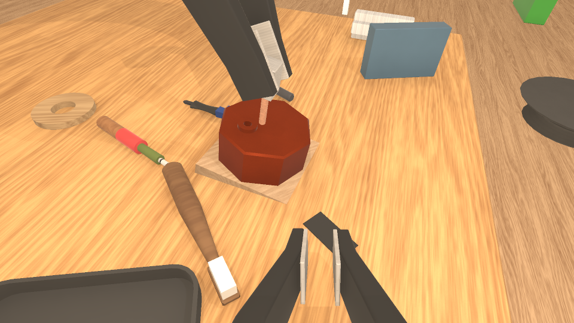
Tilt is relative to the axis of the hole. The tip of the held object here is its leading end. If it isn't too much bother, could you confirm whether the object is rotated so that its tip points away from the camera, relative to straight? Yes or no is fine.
Yes
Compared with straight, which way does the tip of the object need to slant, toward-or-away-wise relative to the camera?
Toward the camera
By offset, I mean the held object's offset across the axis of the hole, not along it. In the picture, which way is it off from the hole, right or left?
right
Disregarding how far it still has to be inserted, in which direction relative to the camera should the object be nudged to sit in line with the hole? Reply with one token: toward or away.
away
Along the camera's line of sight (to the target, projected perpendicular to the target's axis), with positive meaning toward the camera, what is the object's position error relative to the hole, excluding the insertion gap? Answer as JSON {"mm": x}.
{"mm": 3.3}
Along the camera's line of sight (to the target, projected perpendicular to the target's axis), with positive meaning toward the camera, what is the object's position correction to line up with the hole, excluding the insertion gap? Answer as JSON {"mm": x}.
{"mm": -3.3}
